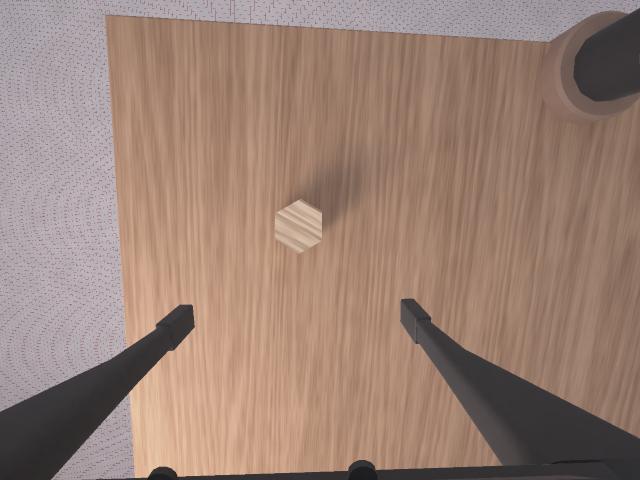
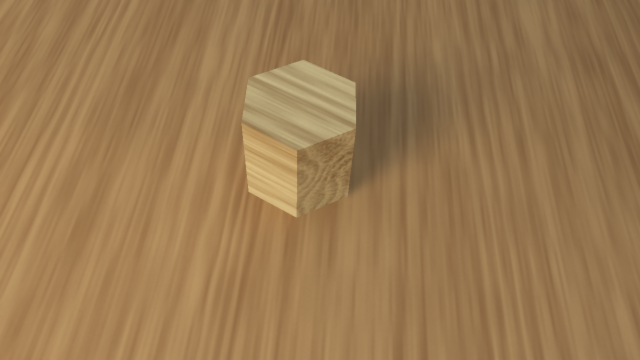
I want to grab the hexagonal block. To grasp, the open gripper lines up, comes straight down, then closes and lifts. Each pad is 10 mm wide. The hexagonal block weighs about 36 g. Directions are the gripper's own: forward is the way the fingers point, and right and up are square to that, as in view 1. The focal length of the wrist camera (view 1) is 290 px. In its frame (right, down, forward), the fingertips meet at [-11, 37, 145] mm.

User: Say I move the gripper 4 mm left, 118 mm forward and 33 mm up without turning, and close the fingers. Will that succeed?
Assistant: Yes

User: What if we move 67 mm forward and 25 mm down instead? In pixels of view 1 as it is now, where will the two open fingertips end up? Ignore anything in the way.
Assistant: [234, 309] and [373, 305]

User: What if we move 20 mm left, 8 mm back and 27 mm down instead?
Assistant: [149, 376] and [362, 370]

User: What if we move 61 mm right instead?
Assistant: [316, 312] and [520, 307]

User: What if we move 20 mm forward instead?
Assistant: [208, 301] and [390, 296]

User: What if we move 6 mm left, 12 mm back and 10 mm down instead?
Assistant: [172, 347] and [394, 341]

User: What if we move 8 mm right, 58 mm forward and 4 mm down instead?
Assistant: [239, 285] and [387, 282]

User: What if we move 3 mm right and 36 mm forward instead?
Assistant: [222, 291] and [388, 287]

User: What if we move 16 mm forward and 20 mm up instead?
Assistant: [203, 268] and [392, 263]
